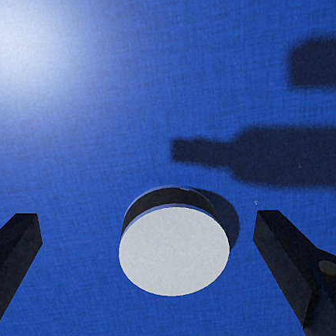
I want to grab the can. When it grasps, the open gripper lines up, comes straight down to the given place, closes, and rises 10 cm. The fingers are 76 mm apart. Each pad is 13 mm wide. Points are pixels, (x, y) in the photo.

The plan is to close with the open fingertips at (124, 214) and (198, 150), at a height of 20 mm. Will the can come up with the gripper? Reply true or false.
false
